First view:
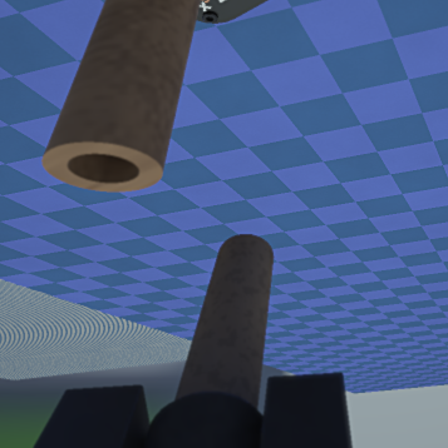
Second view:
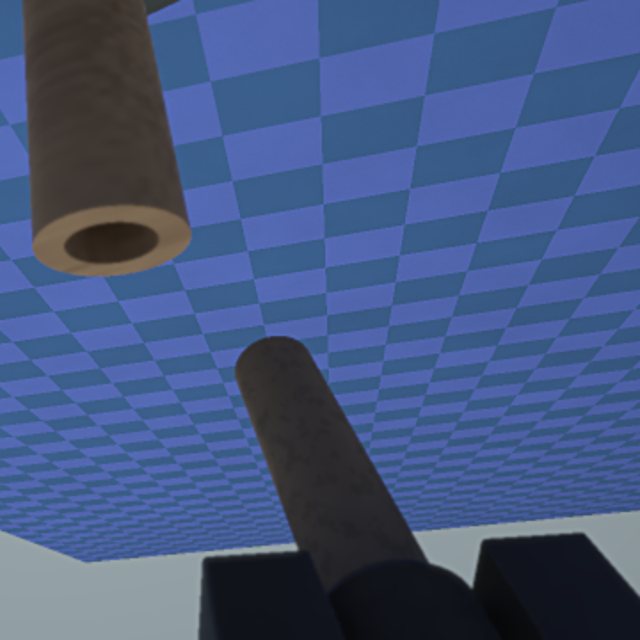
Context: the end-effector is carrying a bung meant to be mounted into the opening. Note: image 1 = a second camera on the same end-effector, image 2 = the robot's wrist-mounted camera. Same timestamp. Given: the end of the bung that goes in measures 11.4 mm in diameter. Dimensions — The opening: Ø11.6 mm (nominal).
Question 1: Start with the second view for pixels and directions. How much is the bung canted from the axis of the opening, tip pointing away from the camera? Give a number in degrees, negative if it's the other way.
+29
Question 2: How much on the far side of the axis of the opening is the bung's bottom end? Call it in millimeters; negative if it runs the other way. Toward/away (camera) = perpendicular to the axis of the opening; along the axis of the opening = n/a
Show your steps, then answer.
The second view: tip at (273, 368), opening at (111, 243)
The first view: tip at (246, 256), opening at (104, 169)
Let g be the gap along the axis, d the offset away from the second view's camera, and s the offset to the right in the second view
s ≈ 17.0 mm
In the second view it looks 17.7 mm out along the axis: 0.91 g + 0.41 d - 0.04 s = 17.7
In the first view it looks 28.8 mm across the axis (right is positive): 0.63 d + 0.78 s = 28.8
Solving: g = 9.1 mm, d = 24.7 mm
So: +24.7
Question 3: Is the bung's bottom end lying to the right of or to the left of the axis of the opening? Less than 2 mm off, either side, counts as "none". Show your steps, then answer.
Tip at (273, 368), opening at (111, 243)
Gap along the axis ≈ 9.2 mm
Pushed straight in, it lands at (255, 298)
Its miss has a component of 130.0 px to the right
Scale that way ≈ 7.63 px/mm
Offset = 130.0 / 7.63 = 17.0 mm
So: Right
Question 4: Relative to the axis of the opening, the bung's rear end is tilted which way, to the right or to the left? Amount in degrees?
7° right
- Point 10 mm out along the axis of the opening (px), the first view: (85, 229)
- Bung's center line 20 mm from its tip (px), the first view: (225, 358)
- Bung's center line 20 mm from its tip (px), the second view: (340, 513)
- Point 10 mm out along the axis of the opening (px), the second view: (122, 329)
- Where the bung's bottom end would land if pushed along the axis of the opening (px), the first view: (250, 207)
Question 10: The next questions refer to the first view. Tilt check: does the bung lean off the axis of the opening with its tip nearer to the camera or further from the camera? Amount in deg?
29° further
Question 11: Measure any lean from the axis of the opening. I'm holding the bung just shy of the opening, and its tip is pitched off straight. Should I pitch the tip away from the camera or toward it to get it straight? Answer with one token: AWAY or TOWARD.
TOWARD
